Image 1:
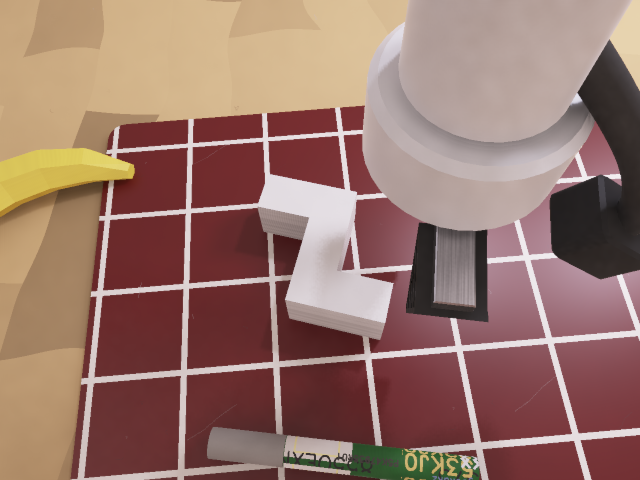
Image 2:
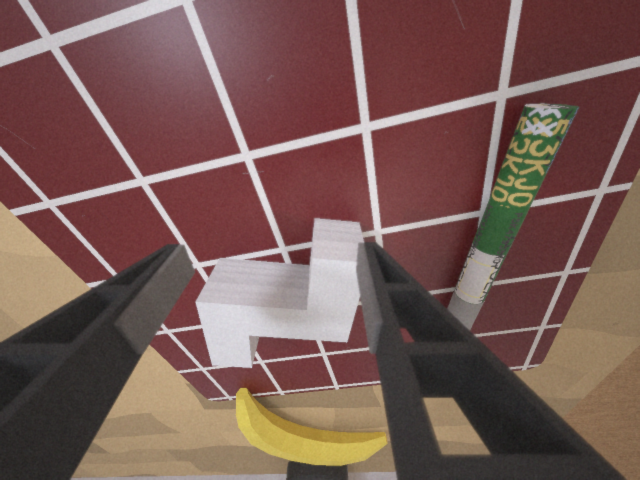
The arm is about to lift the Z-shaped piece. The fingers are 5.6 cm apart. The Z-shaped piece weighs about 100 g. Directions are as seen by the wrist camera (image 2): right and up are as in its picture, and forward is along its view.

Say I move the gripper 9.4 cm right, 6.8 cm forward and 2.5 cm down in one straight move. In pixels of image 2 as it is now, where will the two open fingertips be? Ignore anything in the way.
(402, 291) and (495, 290)

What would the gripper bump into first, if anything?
The Z-shaped piece

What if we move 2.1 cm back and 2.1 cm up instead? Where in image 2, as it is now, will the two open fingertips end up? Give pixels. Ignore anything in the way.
(146, 179) and (369, 175)

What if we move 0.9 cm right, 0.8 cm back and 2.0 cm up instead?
(205, 193) and (389, 191)
